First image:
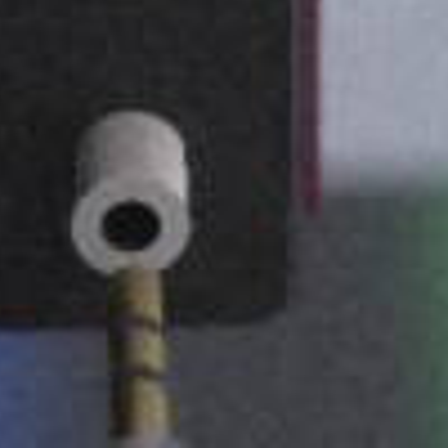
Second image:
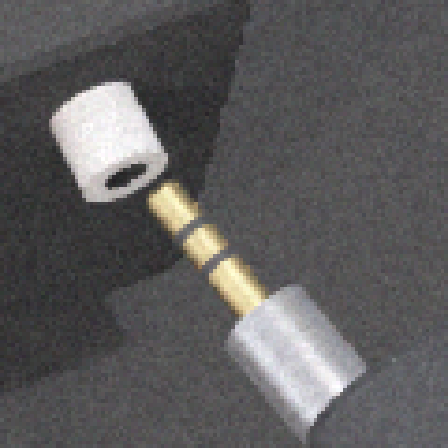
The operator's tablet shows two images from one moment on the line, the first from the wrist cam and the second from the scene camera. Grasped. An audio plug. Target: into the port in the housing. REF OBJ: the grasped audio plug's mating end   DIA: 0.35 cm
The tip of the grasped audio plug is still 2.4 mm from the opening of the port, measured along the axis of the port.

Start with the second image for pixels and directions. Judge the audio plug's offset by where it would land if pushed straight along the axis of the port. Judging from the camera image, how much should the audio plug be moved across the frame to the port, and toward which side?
2.0 mm toward the left
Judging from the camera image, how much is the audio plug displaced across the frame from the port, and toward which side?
2.0 mm toward the right
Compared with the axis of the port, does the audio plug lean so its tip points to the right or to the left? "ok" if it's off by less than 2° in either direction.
Left
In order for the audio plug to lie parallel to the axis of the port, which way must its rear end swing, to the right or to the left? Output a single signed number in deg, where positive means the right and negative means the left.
-12.1
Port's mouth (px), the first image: (131, 226)
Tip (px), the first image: (132, 276)
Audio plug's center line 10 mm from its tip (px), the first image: (138, 417)
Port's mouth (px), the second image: (125, 176)
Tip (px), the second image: (159, 191)
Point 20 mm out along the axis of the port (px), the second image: (230, 382)
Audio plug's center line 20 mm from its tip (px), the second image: (309, 373)
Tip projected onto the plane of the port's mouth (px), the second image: (147, 167)
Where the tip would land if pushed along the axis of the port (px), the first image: (132, 251)
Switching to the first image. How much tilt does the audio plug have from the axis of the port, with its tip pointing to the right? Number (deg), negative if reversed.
-1.3
